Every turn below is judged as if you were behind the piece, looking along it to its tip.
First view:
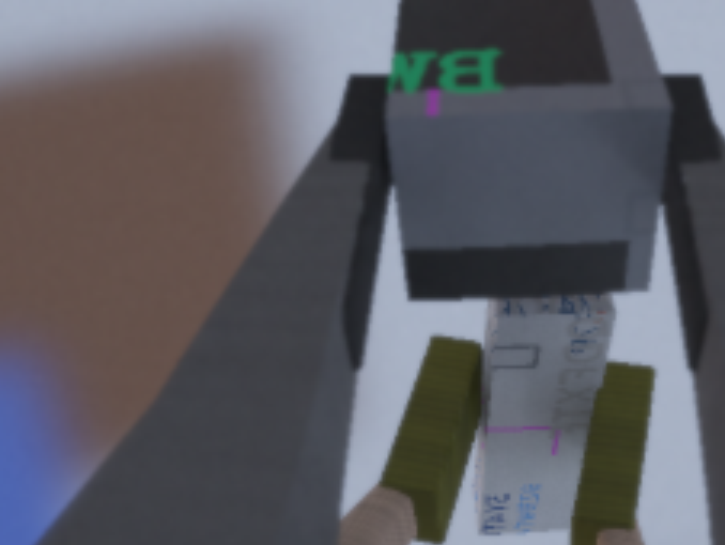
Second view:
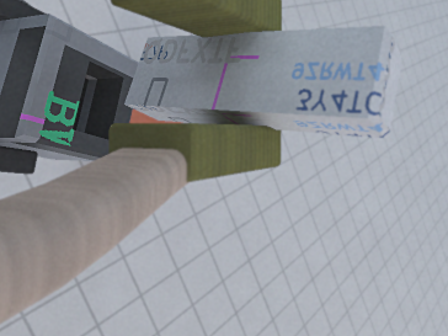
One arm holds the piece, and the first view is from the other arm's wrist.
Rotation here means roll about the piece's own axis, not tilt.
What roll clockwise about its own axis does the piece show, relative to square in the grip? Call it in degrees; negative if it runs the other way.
19
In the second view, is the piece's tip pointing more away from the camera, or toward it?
Away
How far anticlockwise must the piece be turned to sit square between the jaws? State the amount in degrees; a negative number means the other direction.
19
